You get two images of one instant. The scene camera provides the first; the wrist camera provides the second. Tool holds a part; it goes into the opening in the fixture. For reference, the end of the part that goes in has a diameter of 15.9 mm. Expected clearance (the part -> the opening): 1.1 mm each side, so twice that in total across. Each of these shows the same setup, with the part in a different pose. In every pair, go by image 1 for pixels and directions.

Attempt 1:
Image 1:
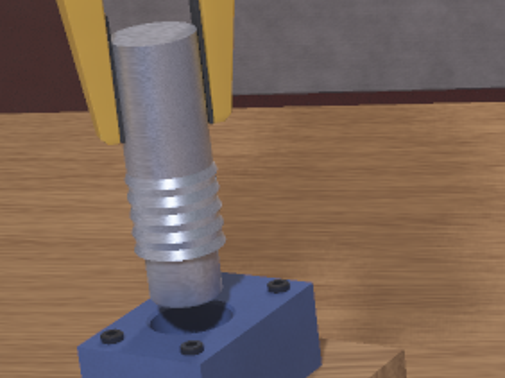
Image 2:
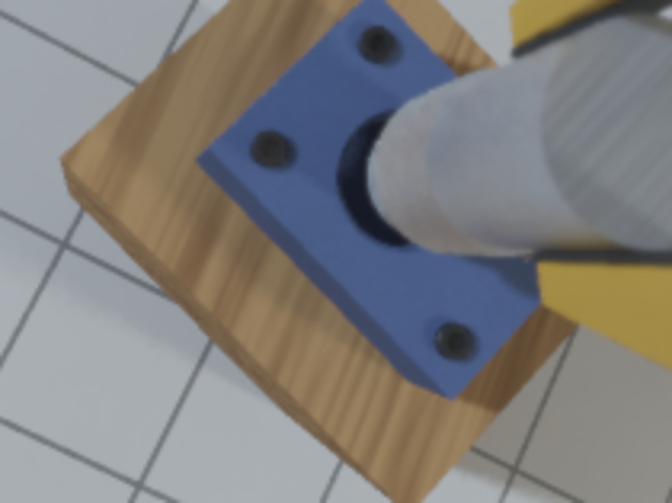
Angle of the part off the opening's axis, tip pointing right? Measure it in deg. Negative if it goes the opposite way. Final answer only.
0
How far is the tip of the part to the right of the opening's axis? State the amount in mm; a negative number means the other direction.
-0.2
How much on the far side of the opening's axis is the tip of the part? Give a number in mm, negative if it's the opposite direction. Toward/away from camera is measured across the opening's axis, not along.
+0.9
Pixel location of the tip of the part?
(186, 294)
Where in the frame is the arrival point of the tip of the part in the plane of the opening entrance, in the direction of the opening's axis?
(189, 315)
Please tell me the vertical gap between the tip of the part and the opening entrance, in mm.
4.9

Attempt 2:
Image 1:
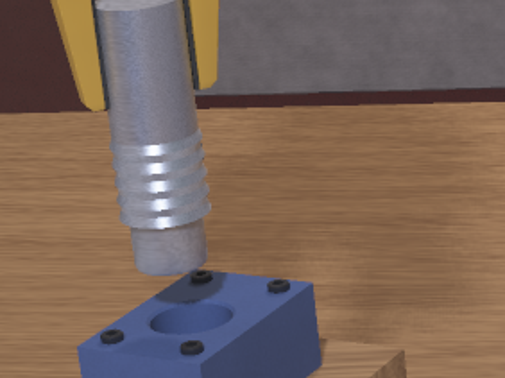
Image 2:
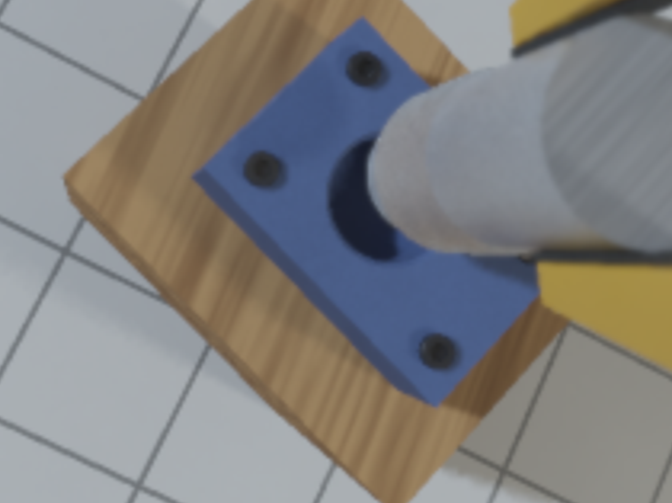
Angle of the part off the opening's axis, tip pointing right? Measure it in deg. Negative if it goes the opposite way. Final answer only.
0
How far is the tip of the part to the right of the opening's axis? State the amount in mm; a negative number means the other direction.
-2.5
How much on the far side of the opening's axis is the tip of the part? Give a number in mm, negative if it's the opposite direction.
+0.3
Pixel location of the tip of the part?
(172, 262)
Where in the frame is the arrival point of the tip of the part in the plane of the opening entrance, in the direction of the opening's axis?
(179, 317)
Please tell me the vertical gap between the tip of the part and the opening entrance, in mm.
12.8

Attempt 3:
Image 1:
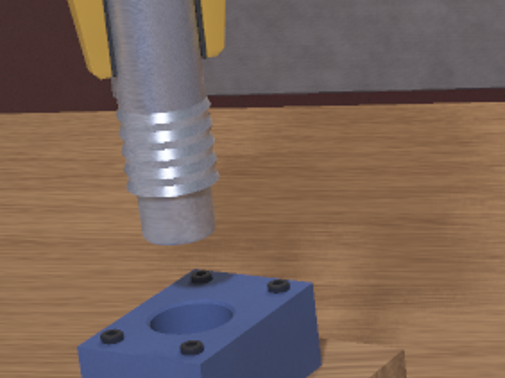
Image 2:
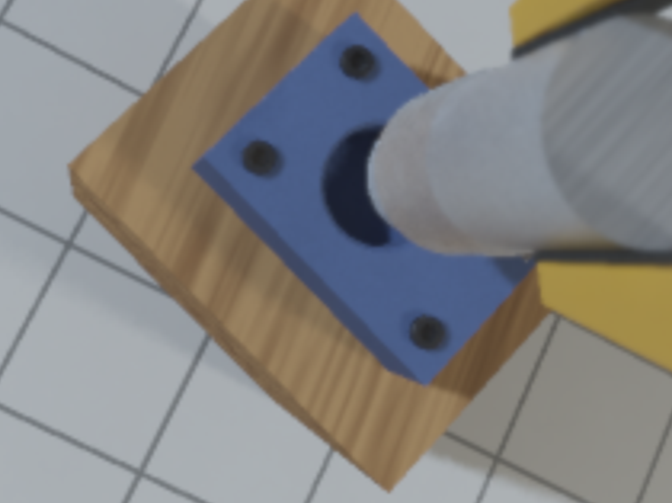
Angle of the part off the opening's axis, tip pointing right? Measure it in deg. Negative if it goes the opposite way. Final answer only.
0
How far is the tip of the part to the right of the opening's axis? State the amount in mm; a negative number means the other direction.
0.0
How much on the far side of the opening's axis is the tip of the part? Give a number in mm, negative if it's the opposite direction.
0.0
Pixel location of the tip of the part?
(179, 232)
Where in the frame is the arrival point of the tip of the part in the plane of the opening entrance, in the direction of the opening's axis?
(190, 316)
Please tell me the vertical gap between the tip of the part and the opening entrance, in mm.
19.5

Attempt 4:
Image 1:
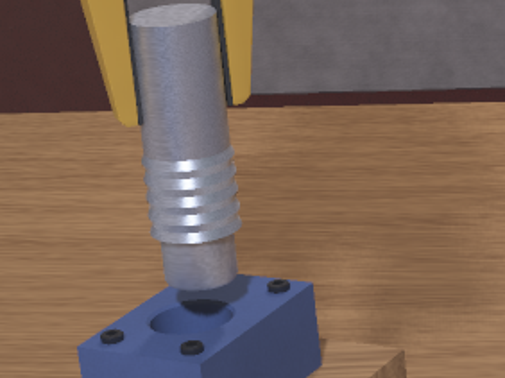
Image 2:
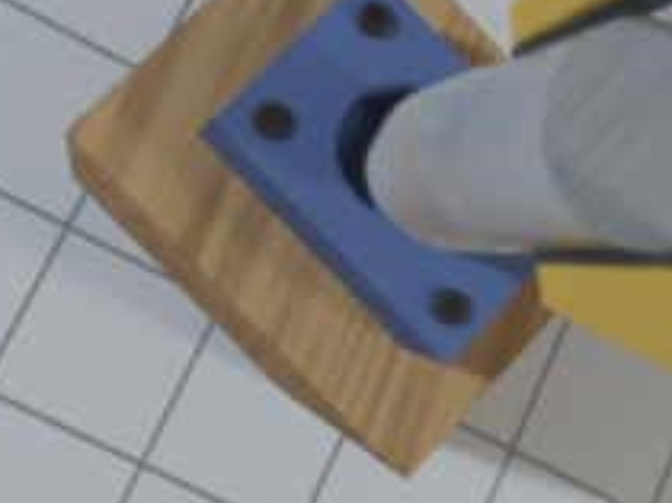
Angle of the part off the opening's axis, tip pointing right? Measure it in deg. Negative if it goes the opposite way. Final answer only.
-1
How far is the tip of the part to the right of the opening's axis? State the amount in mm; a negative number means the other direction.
+3.5
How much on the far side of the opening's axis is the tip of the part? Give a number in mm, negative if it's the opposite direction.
+0.7
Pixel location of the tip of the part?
(201, 277)
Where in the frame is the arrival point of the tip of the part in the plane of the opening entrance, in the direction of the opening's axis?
(206, 313)
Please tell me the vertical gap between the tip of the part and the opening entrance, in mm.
8.3

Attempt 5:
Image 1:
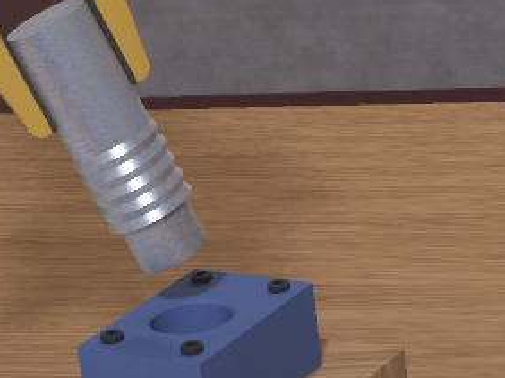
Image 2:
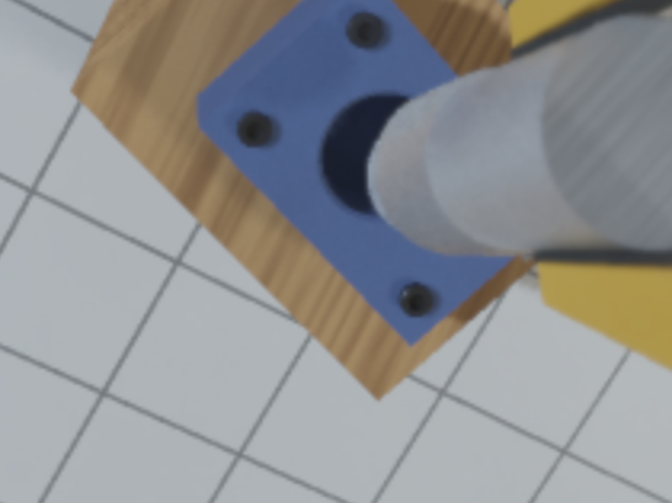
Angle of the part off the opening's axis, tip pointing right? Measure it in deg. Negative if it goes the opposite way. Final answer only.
+20
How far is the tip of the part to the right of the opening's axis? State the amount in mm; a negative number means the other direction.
-1.6
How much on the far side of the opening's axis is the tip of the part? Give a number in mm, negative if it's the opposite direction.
+2.4
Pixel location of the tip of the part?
(175, 254)
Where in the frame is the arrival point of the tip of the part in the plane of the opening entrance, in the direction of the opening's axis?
(183, 313)
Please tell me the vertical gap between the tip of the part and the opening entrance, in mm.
14.0
